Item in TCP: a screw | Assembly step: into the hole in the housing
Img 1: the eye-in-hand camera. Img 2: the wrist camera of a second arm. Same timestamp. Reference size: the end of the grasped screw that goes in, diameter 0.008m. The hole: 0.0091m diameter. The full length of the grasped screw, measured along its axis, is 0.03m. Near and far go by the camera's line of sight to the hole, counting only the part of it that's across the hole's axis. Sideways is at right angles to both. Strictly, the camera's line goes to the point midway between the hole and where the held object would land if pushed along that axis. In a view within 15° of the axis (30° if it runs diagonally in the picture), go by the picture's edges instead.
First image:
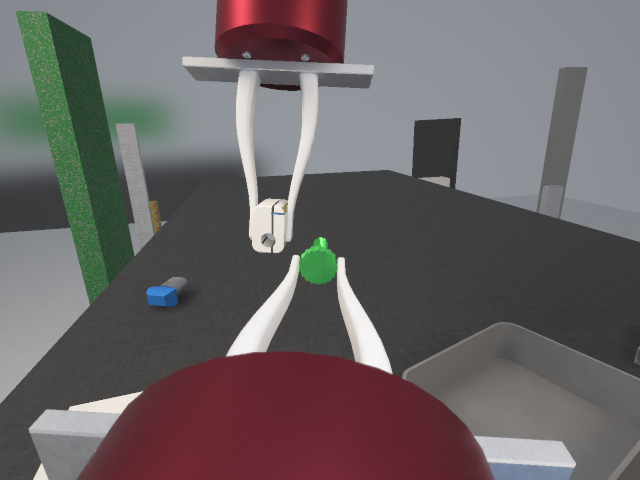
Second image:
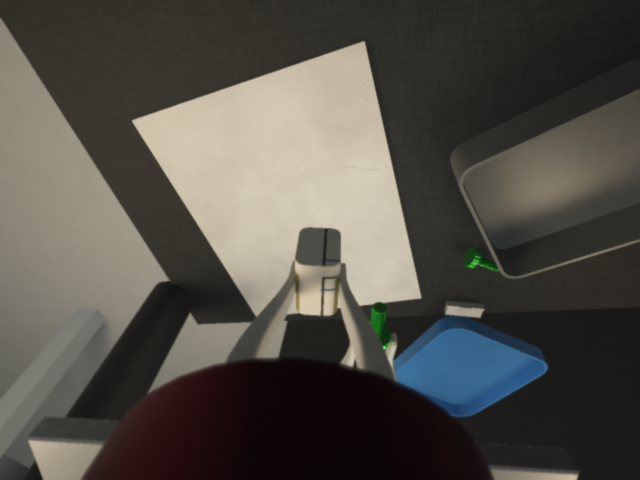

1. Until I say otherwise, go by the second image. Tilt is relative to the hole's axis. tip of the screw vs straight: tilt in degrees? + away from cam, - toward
-8.1°
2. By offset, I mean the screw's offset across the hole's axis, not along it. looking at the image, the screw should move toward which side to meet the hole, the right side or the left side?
the left side
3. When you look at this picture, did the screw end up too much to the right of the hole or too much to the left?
right
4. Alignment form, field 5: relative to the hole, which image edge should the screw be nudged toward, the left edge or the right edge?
Left edge
